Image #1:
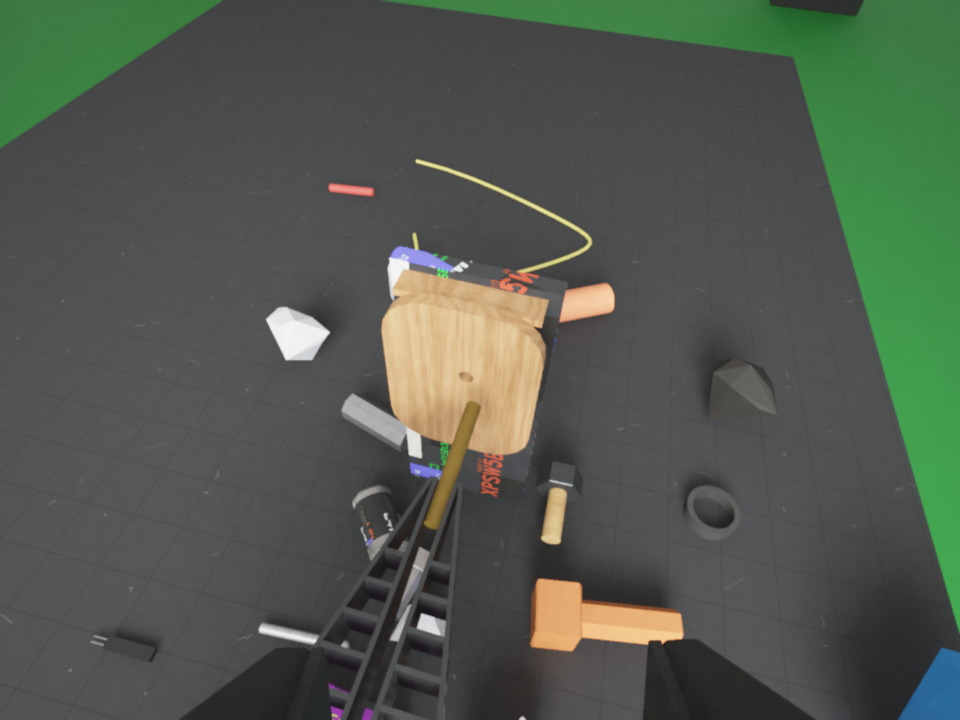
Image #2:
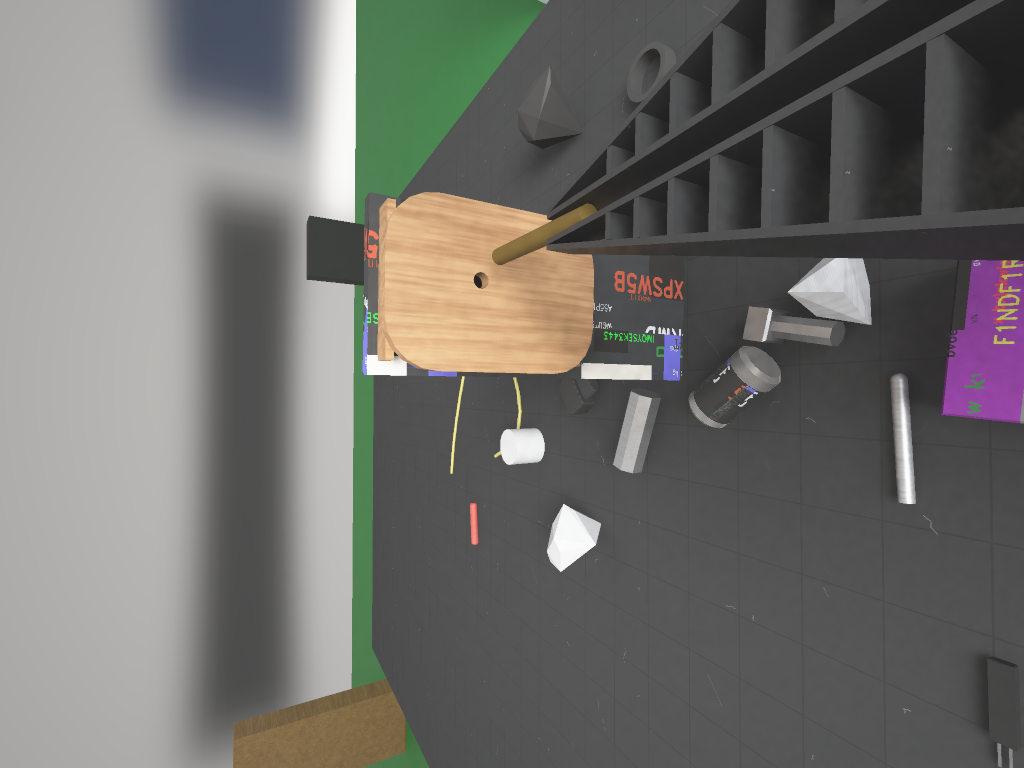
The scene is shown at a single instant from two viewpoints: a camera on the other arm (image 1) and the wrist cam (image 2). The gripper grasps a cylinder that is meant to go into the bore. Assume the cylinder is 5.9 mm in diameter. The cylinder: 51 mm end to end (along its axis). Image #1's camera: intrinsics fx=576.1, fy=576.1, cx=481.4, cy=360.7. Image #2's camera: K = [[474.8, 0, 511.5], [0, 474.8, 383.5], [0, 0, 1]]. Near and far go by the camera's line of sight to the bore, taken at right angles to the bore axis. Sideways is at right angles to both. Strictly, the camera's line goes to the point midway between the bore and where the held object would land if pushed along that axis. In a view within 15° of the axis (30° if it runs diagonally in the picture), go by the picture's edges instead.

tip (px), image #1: (473, 405)
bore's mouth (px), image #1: (465, 377)
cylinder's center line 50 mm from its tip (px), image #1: (433, 521)
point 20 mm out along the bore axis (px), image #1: (451, 416)
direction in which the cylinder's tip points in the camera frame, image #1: [0.26, -0.73, 0.63]
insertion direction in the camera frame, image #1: [0.26, -0.73, 0.63]
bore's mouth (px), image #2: (481, 280)
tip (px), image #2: (499, 256)
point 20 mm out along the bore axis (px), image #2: (506, 270)
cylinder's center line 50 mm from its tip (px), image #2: (586, 216)
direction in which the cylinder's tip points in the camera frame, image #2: [-0.48, -0.02, 0.87]
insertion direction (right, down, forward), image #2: [-0.48, -0.02, 0.87]
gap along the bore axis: 11.8 mm
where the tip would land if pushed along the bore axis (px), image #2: (485, 263)
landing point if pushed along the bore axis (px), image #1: (481, 383)
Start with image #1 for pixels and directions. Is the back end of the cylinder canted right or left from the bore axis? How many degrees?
0°
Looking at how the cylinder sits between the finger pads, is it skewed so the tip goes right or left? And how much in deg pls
0°
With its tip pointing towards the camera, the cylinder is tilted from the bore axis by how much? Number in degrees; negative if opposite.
0
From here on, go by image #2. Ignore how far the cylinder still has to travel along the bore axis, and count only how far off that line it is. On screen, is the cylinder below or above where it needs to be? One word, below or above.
above
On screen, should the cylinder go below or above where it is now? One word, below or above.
below
